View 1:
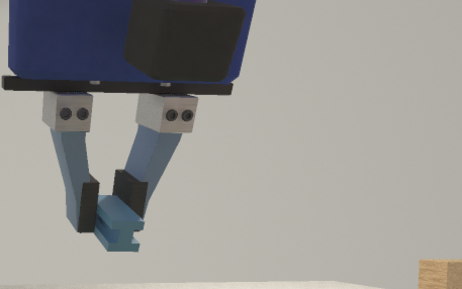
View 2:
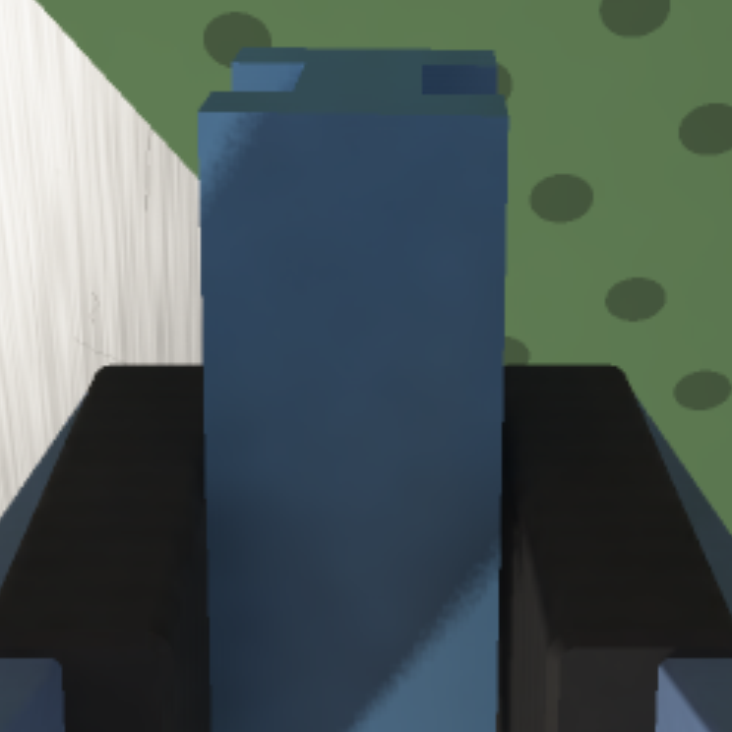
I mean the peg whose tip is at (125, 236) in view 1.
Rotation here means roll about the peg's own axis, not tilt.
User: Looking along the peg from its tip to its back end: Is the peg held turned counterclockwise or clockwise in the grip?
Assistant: clockwise

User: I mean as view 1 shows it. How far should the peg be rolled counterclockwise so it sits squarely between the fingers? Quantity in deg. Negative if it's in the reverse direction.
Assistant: 3

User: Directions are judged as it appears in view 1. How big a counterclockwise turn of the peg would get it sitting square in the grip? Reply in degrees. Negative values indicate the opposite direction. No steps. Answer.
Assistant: 3

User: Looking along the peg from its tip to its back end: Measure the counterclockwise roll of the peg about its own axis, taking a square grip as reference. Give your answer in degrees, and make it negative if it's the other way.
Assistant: -3
